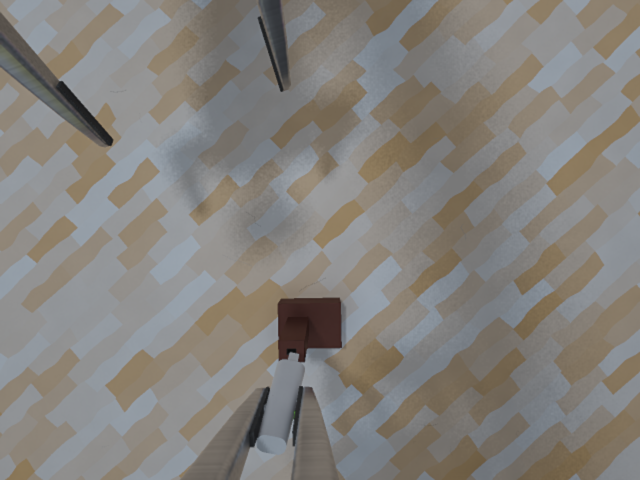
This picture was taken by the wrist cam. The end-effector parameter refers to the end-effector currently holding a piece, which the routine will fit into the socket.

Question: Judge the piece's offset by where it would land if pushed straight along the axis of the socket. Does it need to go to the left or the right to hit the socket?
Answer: left
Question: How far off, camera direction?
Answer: 3 mm too close to the camera.
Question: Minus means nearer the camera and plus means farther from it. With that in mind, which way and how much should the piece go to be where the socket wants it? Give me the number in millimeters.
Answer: +3 mm
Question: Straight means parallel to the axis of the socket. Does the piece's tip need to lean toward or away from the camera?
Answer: It needs to lean away from the camera.
